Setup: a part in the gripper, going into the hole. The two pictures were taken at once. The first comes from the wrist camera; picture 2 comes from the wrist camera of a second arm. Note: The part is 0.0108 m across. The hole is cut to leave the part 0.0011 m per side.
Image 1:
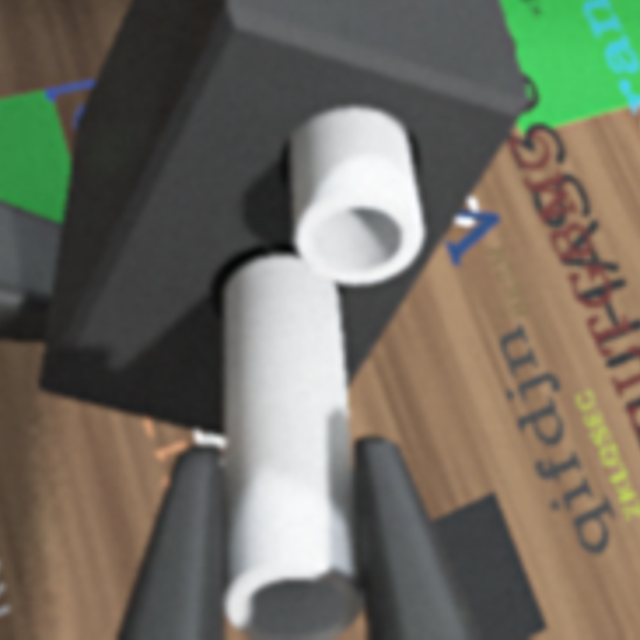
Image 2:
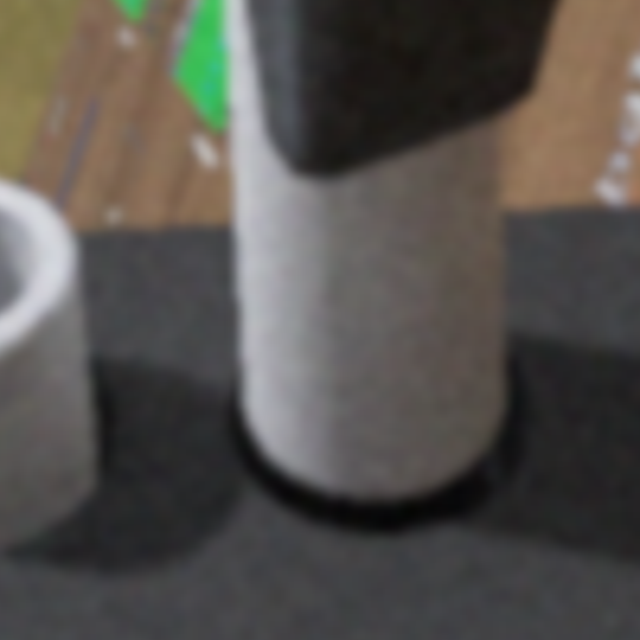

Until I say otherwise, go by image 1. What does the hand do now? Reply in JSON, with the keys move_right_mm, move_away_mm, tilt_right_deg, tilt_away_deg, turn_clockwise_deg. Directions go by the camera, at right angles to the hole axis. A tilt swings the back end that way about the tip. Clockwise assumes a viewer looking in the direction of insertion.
{"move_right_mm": -0.4, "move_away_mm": 0.0, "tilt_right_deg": 0, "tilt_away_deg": -1, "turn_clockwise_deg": 0}
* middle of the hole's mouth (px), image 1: (276, 292)
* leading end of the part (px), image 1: (280, 296)
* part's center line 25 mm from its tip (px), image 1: (292, 552)
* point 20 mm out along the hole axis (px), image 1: (283, 485)
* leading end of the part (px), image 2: (374, 392)
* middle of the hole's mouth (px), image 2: (379, 410)
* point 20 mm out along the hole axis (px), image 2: (365, 23)
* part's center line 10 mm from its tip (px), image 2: (369, 205)
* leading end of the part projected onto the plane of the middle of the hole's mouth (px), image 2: (374, 403)
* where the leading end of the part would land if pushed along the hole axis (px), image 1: (280, 292)
